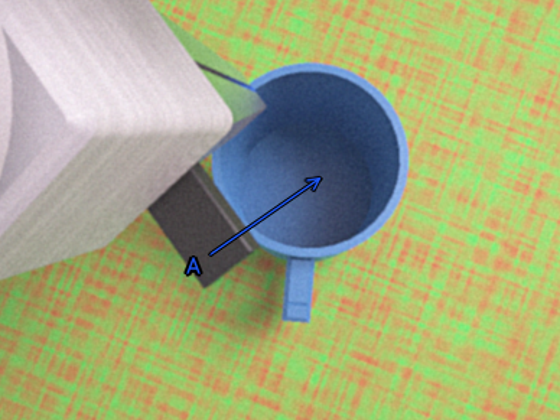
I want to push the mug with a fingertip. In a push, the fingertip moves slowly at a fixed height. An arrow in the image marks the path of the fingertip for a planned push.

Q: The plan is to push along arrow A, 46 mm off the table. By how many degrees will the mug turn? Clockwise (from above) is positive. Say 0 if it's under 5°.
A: 0
